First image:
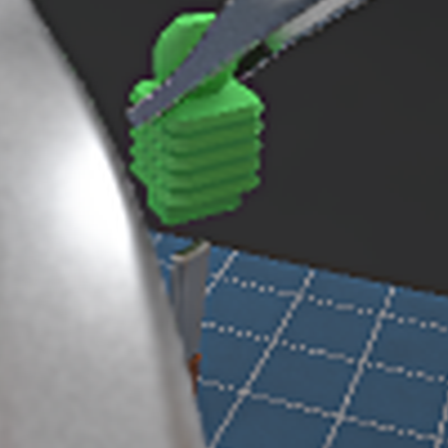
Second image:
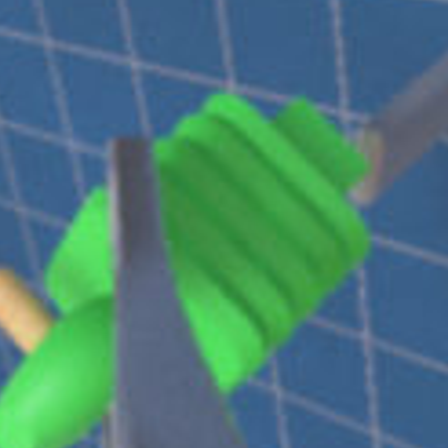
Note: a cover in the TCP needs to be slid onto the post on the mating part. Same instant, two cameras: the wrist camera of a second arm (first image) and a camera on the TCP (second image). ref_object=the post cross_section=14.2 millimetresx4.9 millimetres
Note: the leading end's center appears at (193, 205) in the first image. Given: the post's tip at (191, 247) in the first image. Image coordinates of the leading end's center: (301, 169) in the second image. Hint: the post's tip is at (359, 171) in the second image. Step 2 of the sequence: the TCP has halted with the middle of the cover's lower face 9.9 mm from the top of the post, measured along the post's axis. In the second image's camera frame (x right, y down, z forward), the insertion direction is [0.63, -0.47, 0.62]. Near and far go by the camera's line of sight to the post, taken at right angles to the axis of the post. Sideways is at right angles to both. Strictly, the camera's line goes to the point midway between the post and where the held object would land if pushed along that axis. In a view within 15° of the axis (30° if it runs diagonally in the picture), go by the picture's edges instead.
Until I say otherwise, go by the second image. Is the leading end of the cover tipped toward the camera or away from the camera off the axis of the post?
Toward
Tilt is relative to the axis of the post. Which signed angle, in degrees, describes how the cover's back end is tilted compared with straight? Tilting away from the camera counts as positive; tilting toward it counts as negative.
+3.9°
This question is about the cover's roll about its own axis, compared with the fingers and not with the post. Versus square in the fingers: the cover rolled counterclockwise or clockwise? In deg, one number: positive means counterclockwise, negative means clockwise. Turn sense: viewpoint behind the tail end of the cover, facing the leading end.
-24.8
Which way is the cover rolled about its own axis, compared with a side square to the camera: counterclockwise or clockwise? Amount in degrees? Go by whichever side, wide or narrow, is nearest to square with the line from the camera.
3.2° counterclockwise
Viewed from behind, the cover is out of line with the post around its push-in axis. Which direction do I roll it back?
Counterclockwise
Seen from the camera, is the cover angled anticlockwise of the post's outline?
No
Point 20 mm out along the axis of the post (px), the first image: (197, 182)
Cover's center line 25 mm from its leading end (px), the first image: (195, 124)
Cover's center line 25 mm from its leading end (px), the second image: (185, 275)
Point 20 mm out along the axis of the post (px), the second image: (277, 243)
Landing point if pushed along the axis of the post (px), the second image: (341, 136)
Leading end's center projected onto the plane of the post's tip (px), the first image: (190, 236)
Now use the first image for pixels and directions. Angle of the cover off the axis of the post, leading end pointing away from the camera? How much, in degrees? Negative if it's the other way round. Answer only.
3.7
